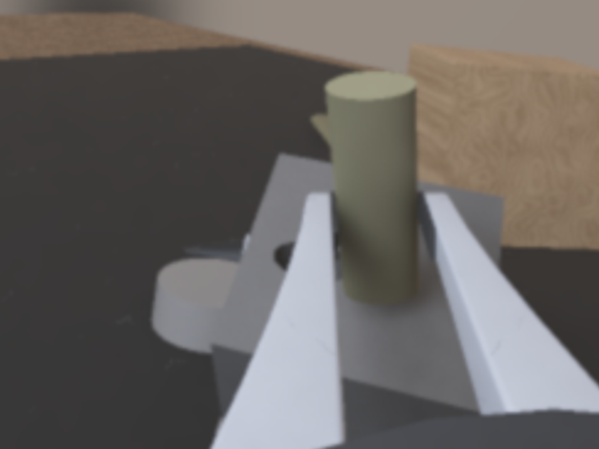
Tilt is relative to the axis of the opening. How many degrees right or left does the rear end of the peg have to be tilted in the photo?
2° right.
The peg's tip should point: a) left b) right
a
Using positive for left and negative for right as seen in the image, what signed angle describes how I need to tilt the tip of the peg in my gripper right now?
2°
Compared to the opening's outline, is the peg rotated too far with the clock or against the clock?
against
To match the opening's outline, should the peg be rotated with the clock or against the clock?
with
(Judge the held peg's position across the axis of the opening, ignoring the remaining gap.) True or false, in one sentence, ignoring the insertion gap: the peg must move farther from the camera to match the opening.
True, it must move farther from the camera.
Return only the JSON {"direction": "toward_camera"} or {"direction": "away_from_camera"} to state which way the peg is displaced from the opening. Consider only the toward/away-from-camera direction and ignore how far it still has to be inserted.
{"direction": "toward_camera"}
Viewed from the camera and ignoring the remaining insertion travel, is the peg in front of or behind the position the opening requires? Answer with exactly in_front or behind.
in_front
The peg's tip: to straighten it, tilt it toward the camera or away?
Away, by 2°.
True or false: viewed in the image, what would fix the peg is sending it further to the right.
False
